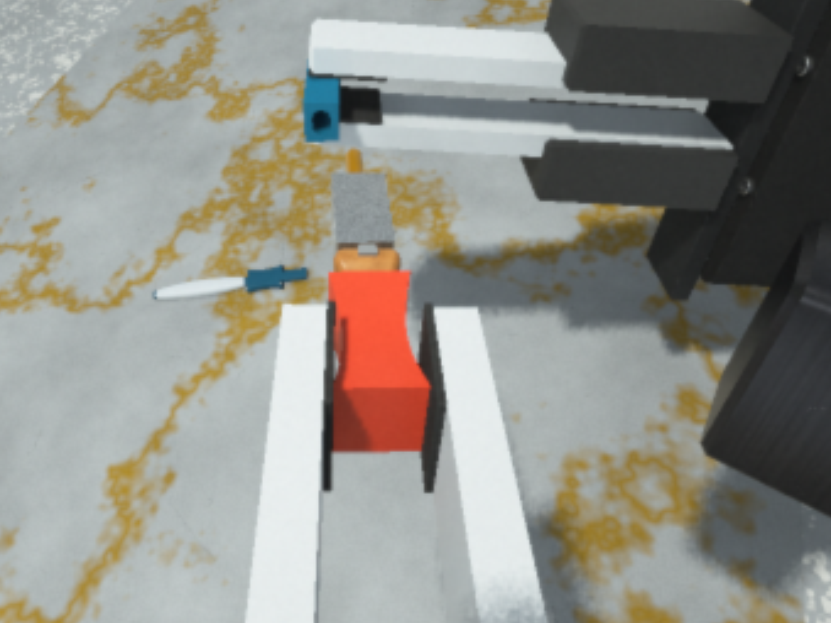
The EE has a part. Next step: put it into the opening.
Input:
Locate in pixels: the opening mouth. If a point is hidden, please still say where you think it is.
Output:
(321, 122)
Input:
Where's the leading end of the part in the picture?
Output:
(353, 158)
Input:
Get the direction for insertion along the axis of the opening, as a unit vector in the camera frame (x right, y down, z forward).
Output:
[0.01, -0.58, 0.81]
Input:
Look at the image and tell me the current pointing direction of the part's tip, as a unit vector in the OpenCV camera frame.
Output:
[-0.03, -0.58, 0.81]
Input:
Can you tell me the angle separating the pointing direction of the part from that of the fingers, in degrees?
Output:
3°
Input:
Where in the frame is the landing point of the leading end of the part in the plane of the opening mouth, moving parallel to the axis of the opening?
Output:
(353, 143)
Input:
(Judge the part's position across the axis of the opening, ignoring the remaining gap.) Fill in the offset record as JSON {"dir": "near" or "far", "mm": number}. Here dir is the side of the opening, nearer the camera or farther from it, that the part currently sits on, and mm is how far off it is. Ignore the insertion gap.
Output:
{"dir": "far", "mm": 5.2}
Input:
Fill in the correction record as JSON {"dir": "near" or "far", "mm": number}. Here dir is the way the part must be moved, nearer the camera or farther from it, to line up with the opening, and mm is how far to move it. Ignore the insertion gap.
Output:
{"dir": "near", "mm": 5.2}
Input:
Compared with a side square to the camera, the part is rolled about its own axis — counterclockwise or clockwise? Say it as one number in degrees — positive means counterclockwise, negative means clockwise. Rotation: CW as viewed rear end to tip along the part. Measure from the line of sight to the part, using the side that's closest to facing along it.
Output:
-6
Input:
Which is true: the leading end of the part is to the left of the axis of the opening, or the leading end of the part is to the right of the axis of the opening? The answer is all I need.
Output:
right
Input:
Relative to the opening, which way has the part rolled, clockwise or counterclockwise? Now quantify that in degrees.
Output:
clockwise, 2°
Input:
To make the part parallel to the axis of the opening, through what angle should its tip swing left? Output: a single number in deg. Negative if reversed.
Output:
-3
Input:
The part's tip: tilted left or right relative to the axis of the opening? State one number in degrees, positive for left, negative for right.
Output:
3
